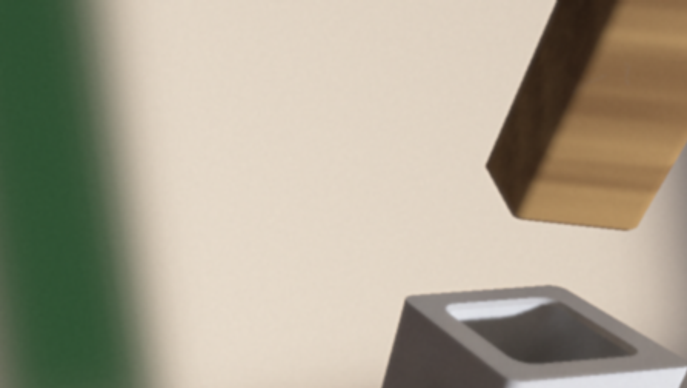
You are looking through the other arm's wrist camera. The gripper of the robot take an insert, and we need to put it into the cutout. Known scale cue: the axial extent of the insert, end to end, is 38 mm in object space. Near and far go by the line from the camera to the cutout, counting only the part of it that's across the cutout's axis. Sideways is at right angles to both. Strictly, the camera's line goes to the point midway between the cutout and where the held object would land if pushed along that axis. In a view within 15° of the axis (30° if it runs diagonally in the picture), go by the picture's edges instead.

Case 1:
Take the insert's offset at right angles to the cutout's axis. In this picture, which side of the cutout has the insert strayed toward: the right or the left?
It has strayed toward the left.
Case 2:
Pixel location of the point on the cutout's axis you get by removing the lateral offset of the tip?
(573,229)
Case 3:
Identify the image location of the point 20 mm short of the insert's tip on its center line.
(638,32)
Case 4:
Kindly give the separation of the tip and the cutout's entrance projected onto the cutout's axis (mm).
13 mm
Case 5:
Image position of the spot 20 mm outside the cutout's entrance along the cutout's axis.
(596,164)
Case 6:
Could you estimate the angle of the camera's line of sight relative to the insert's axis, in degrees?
67.2°
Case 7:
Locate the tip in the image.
(555,198)
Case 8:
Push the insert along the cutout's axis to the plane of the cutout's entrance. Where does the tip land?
(523,291)
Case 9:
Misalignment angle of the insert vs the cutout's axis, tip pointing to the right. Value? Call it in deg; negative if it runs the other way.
-7.0
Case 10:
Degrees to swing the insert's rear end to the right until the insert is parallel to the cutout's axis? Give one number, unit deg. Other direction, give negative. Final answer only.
-7.0
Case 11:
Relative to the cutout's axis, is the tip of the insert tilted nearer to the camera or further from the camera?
Further
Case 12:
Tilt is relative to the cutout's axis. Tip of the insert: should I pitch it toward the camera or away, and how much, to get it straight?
Toward, 6.8°
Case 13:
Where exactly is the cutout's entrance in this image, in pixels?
(537,328)
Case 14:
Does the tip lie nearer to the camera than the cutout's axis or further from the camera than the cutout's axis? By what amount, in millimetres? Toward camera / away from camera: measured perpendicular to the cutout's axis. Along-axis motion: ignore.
Further, 11 mm
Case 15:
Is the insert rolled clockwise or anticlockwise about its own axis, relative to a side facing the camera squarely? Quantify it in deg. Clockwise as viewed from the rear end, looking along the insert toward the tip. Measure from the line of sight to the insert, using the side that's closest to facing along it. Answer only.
Anticlockwise, 26.3°
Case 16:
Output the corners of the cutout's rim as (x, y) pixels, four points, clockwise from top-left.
(445,306), (551,298), (638,352), (521,362)
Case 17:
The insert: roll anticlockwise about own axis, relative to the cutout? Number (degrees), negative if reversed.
-18.0
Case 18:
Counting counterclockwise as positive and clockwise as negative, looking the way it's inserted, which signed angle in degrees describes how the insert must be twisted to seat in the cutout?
18.0°
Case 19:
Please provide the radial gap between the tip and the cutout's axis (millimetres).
11 mm
